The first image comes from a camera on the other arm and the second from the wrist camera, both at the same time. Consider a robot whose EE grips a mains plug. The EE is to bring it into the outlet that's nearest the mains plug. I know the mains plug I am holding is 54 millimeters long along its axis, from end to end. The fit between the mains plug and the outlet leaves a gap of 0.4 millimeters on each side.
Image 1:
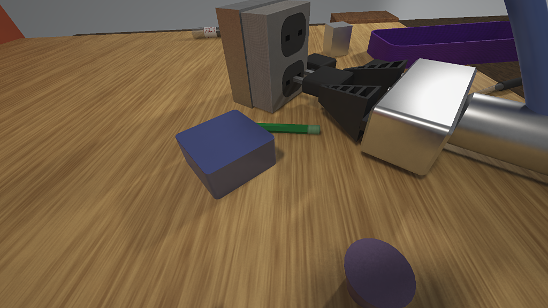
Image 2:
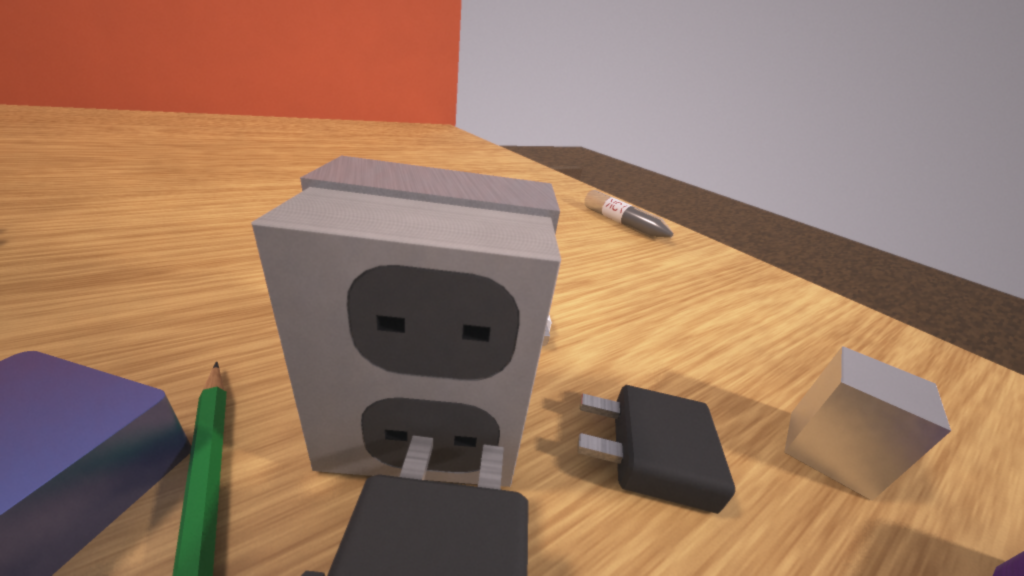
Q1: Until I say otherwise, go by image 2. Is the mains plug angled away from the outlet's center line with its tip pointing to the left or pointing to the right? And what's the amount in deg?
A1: Right, 3°

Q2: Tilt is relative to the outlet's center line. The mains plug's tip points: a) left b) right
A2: b

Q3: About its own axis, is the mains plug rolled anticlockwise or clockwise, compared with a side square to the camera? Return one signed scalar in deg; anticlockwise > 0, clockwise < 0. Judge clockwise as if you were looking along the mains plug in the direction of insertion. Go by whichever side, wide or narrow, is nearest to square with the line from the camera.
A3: 4

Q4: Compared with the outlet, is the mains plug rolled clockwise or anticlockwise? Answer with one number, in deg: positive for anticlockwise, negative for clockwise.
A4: 0

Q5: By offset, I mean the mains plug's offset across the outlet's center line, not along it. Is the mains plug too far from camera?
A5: No

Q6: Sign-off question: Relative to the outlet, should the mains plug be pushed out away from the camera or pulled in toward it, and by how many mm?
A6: Out away from the camera, 2.4 mm

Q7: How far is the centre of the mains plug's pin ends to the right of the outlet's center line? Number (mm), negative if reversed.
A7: 8.8

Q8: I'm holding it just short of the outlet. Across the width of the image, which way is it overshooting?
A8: To the right.
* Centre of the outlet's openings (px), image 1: (293, 78)
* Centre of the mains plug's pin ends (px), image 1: (299, 75)
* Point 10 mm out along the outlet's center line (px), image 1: (301, 80)
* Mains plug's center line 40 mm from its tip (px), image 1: (331, 83)
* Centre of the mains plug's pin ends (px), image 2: (458, 444)
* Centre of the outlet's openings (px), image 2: (430, 438)
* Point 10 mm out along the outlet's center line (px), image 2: (424, 467)
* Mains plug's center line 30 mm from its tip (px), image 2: (437, 548)
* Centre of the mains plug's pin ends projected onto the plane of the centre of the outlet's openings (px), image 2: (459, 437)
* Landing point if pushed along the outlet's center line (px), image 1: (298, 74)

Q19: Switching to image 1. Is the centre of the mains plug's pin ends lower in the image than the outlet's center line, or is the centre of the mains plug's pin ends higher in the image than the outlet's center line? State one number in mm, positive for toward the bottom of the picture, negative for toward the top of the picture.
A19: -5.6

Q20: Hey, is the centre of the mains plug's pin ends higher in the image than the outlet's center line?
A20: Yes
